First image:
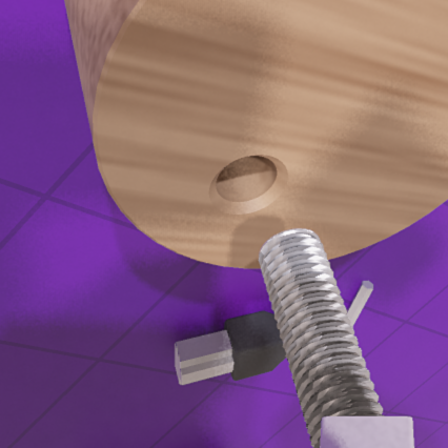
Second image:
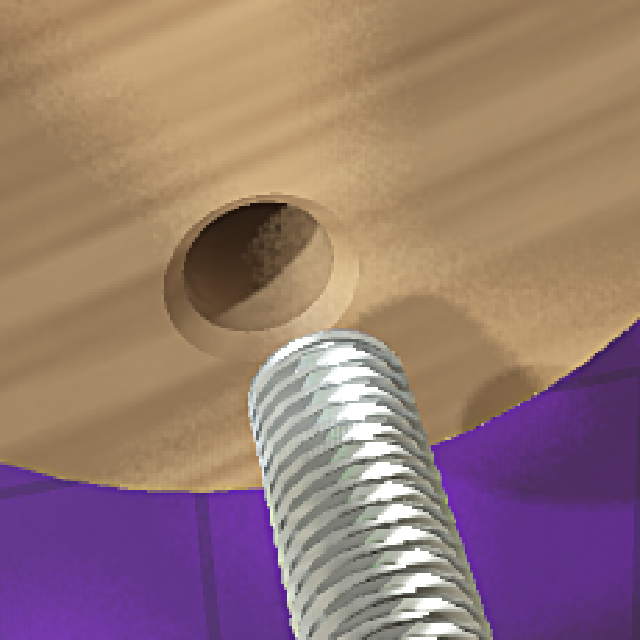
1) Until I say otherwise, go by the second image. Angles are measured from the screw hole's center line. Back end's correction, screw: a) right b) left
a
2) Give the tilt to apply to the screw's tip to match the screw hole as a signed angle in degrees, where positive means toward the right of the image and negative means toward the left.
-2.9°
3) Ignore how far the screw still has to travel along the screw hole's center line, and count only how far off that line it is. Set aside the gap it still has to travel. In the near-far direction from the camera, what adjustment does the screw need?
Move it farther from the camera.
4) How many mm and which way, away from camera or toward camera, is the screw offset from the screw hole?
1 mm toward the camera.
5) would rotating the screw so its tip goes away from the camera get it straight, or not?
yes
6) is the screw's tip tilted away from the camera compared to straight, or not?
no
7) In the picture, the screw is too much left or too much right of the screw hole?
Too much right
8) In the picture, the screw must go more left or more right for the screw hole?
More left
